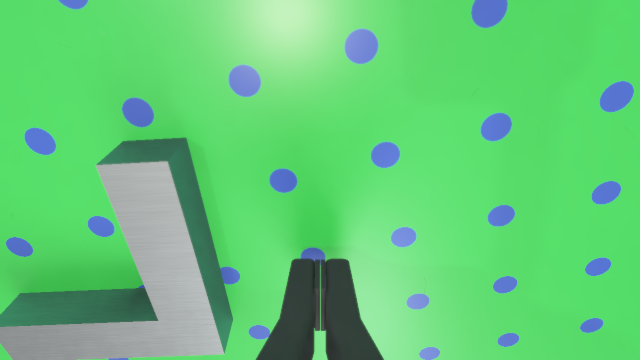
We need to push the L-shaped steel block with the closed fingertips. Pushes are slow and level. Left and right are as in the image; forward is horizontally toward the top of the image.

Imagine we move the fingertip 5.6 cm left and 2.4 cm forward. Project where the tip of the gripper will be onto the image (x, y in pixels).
(155, 227)

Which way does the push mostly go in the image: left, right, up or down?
left

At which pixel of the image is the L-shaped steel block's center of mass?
(140, 288)

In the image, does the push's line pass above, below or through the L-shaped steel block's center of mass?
Above it

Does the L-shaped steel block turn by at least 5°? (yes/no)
yes

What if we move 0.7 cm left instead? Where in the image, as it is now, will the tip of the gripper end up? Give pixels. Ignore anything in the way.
(301, 279)
